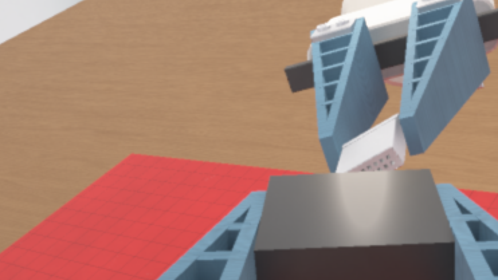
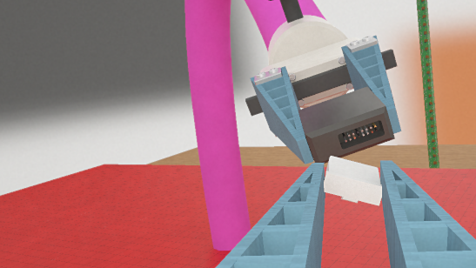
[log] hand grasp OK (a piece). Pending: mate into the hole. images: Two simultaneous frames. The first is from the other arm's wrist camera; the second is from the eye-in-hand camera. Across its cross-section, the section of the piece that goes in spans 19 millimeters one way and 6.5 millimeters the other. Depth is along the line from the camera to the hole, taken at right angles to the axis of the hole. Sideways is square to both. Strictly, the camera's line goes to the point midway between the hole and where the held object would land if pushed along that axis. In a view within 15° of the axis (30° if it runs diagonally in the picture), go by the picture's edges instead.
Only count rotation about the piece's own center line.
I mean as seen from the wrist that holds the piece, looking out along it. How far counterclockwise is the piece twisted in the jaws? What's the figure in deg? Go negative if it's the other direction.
-17.1

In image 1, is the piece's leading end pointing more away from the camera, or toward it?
Toward

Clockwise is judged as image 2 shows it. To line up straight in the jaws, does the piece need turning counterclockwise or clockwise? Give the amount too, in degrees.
17.1 deg counterclockwise
